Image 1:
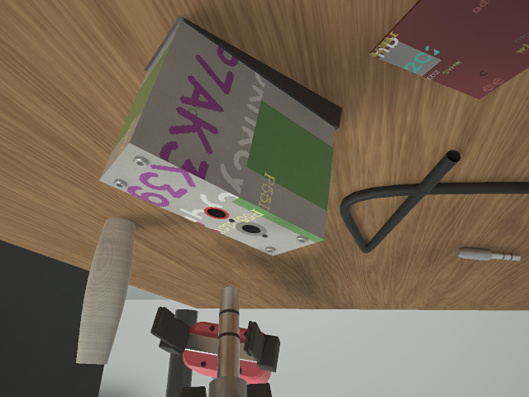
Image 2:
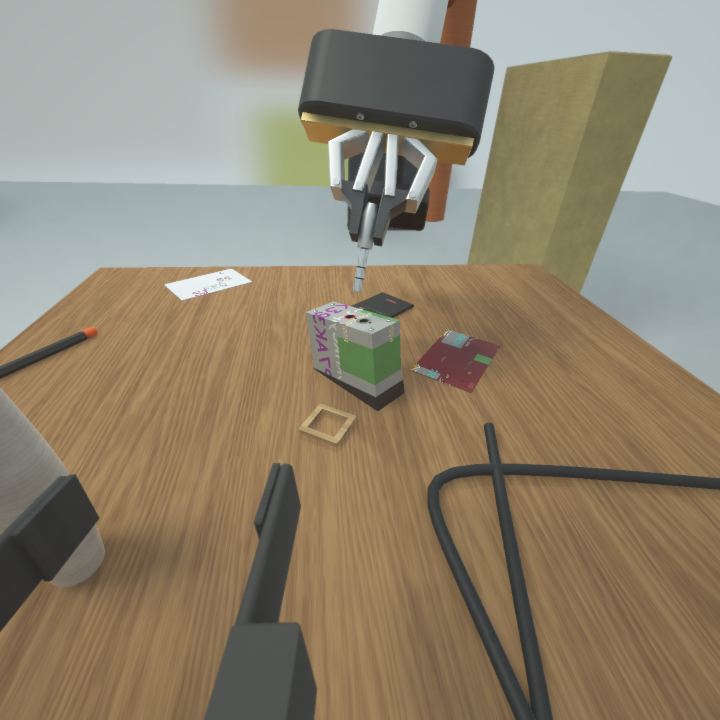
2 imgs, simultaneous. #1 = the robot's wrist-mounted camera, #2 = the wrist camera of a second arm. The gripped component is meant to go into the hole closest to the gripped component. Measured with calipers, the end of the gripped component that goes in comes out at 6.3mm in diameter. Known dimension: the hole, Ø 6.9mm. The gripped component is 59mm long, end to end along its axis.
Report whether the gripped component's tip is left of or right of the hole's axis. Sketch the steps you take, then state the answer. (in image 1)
Leading end at (229, 289), hole at (251, 229)
Gap along the axis ≈ 22.2 mm
Pushed straight in, it lands at (242, 229)
Its miss has a component of 8.6 px left
Scale that way ≈ 2.8 px/mm
Offset = 8.6 / 2.8 = 3.1 mm
Answer: Left

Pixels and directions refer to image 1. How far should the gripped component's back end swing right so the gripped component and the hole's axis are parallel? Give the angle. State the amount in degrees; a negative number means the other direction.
-10

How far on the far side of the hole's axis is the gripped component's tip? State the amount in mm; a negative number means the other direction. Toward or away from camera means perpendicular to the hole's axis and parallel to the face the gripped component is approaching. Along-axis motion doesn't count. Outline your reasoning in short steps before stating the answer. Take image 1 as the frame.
Image 1: leading end at (229, 289), hole at (251, 229)
Image 2: leading end at (356, 292), hole at (363, 320)
Let g be the gap along the axis, d the offset away from image 1's camera, and s the offset to the right in image 1
s ≈ -3.1 mm
In image 1 it looks 20.9 mm out along the axis: 0.92 g + 0.4 d = 20.9
In image 2 it looks 20.4 mm out along the axis: 0.93 g - 0.37 d - 0.1 s = 20.4
Solving: g = 22.1 mm, d = 1.3 mm
Answer: 1.3

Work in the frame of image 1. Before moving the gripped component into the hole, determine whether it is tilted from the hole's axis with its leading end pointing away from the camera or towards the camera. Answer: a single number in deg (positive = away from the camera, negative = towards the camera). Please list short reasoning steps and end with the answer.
If it were straight, the gripped component would be seen about 76° from end-on
It's seen about 57° from end-on
Its back end leans 76 - 57 = 19° towards the camera, so its leading end points away from the camera
Answer: 19
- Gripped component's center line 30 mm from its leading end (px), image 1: (228, 384)
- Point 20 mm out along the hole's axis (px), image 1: (240, 283)
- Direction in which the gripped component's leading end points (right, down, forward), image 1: [-0.05, -0.69, 0.72]
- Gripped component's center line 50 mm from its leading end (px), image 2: (370, 217)
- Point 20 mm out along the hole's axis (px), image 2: (361, 294)
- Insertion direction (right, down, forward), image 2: [0.07, 0.88, 0.47]
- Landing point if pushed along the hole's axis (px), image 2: (359, 321)

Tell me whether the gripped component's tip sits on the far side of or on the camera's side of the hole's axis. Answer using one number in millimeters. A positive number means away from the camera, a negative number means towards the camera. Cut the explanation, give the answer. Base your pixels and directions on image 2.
-0.5

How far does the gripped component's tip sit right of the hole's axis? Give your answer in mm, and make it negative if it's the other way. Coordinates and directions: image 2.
-3.4

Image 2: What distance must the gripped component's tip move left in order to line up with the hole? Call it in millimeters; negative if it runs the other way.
-3.4
